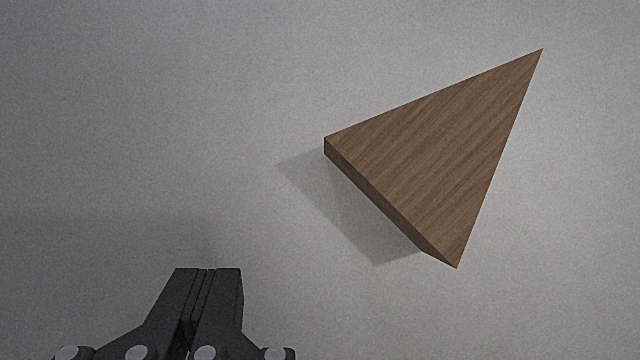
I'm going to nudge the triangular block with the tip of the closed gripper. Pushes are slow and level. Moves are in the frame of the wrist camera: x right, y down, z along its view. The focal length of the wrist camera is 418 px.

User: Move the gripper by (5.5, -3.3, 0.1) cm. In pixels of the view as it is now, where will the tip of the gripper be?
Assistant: (401, 170)

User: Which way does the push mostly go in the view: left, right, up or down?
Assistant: right

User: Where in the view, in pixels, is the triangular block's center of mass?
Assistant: (423, 157)

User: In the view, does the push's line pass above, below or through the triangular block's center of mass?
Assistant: Through it

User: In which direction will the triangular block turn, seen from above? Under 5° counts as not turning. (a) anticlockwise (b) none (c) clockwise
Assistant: b

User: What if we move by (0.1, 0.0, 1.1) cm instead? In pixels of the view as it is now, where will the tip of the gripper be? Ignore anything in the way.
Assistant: (223, 276)
